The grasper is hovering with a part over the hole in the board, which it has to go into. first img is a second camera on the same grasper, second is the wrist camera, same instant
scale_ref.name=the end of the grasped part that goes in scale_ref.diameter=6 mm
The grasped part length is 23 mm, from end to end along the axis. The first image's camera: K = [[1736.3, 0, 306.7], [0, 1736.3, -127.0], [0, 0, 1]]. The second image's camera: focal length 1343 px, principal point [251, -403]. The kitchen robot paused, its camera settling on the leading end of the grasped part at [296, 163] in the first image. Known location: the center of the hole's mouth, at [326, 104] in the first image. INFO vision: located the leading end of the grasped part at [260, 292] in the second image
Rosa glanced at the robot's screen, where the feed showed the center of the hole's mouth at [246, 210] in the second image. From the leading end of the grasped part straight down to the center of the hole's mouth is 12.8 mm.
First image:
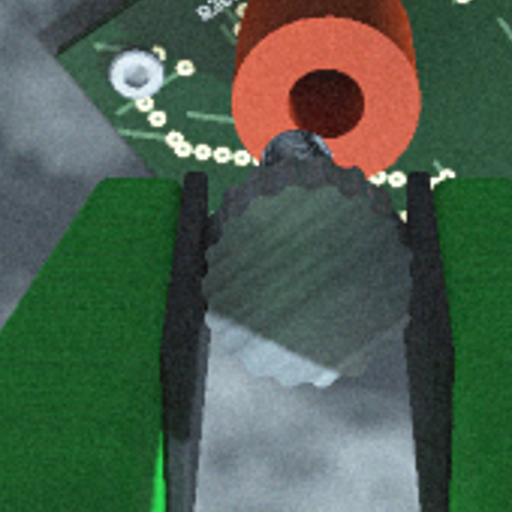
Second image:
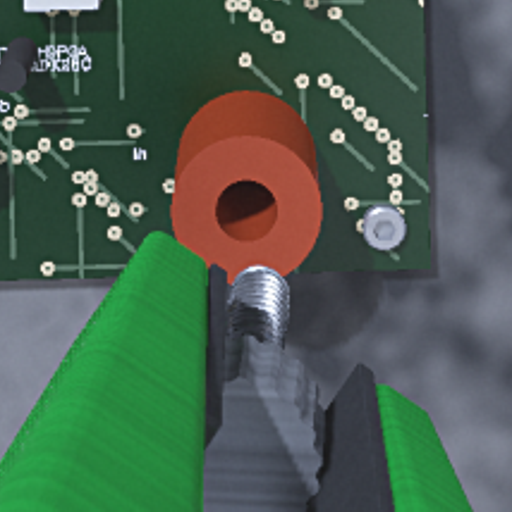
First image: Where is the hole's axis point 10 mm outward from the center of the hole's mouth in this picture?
[327, 158]
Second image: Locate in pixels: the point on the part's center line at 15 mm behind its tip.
[244, 394]
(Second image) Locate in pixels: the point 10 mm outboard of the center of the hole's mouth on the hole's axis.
[246, 256]
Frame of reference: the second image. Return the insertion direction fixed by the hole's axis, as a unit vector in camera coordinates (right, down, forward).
[0.00, 0.00, 1.00]
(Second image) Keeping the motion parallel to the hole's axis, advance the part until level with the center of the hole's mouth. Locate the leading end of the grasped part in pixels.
[260, 231]
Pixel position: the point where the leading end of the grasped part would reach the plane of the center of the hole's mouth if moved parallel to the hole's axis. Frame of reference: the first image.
[297, 93]
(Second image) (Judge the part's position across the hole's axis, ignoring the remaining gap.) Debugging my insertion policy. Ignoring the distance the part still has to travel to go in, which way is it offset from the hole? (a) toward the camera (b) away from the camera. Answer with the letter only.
b
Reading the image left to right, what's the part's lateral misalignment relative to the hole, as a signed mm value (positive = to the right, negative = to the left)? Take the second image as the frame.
+1 mm
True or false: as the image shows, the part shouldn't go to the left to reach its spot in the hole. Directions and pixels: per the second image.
False
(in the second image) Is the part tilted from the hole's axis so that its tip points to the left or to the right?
Right
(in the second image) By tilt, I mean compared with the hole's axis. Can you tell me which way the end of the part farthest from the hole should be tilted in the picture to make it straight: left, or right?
Right
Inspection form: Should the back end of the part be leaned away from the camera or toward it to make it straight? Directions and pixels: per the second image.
The back end should be leaned 5° toward the camera.
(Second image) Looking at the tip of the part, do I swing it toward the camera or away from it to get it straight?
Away
